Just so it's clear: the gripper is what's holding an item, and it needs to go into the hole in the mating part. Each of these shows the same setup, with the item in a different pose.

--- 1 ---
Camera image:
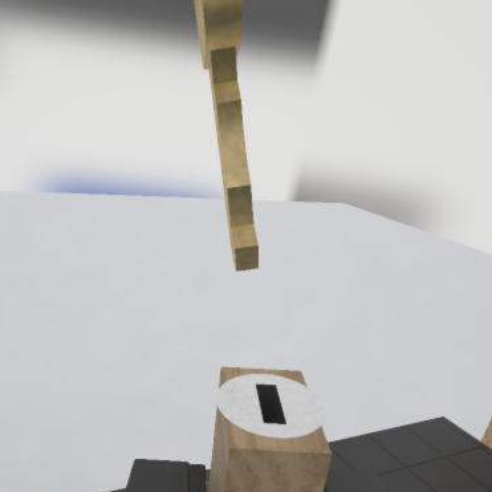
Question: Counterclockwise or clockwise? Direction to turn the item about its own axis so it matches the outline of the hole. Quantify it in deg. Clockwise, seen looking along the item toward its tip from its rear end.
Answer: 0°

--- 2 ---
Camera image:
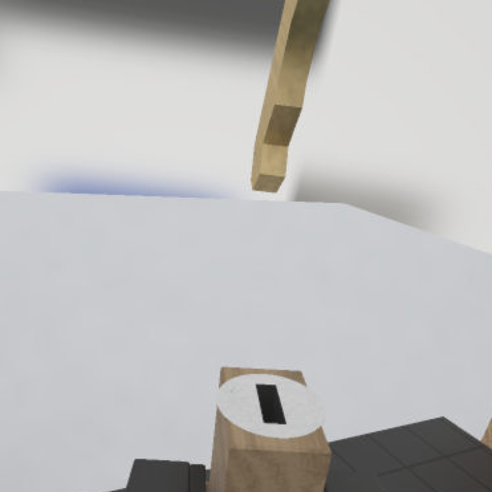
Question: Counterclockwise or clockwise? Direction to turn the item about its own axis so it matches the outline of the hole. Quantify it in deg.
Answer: 1° counterclockwise
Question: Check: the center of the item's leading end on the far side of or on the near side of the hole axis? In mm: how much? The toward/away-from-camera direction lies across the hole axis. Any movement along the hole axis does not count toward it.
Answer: 1.4 mm to the near side
